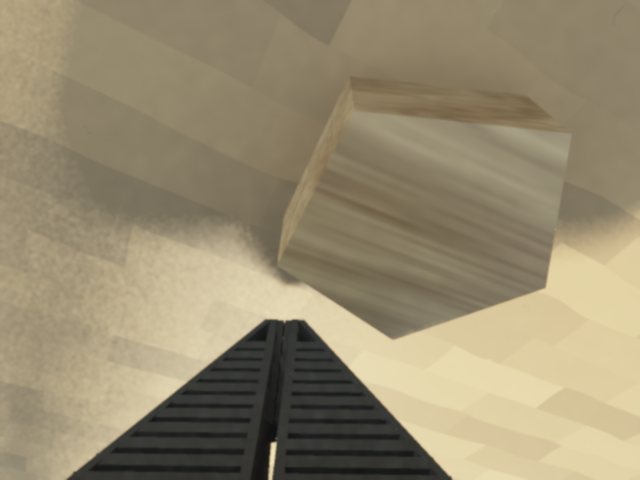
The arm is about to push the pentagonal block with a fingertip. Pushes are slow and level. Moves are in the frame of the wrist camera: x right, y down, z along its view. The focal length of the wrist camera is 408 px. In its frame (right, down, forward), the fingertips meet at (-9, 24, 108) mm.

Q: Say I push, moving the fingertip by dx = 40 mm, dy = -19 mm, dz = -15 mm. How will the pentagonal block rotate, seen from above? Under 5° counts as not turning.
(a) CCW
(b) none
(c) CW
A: a

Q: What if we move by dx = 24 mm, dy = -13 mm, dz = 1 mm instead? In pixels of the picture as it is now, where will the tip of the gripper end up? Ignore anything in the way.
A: (375, 281)

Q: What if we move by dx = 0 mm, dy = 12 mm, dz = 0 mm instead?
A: (285, 377)
